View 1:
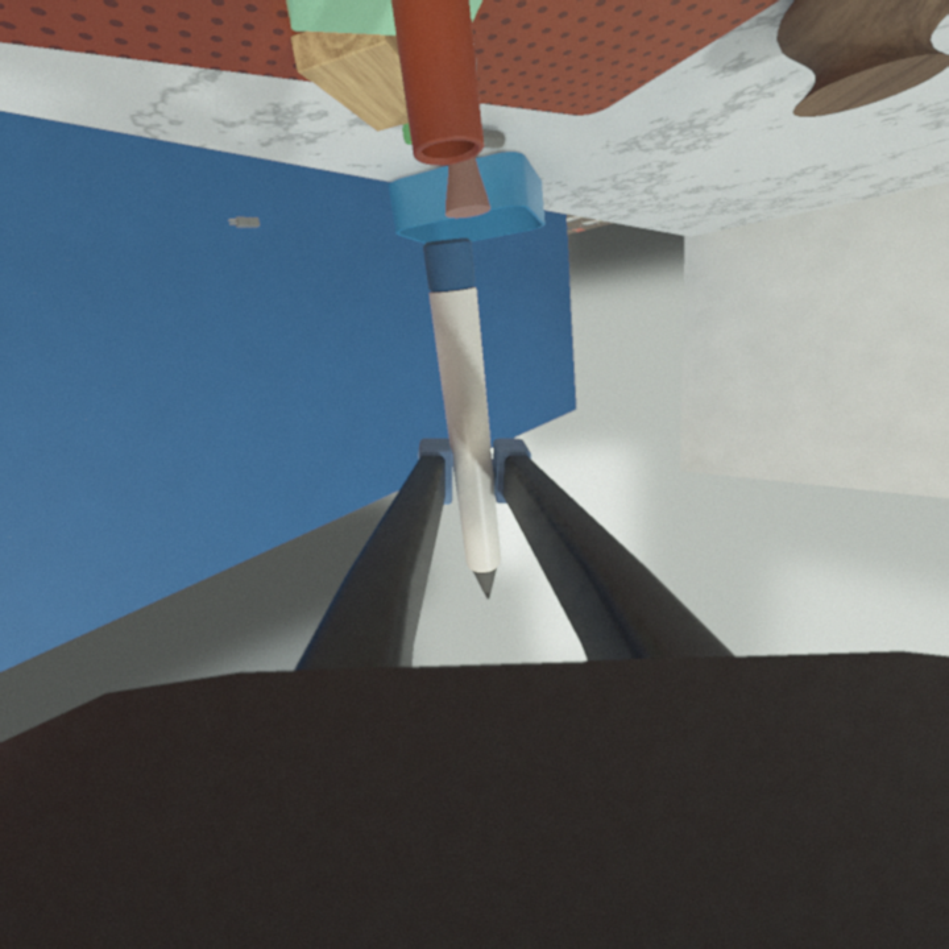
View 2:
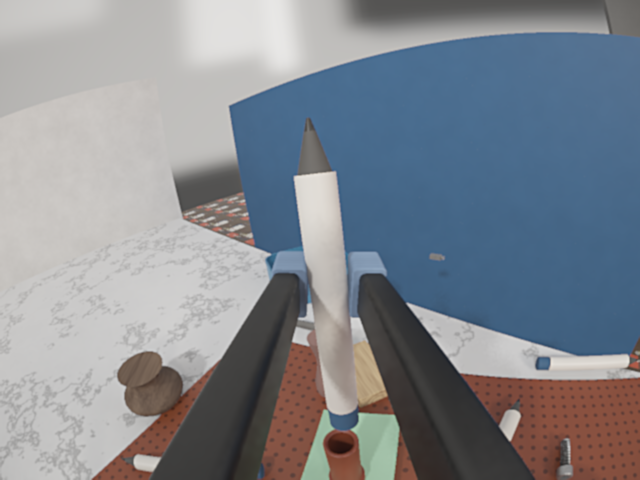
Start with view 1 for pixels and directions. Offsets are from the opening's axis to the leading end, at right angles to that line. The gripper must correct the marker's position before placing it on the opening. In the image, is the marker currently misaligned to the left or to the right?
To the left
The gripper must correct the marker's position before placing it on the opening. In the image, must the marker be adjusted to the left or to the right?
To the right
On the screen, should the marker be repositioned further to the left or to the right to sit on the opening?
It should be repositioned further to the right.
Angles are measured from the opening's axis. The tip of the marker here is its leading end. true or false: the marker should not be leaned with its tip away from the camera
false
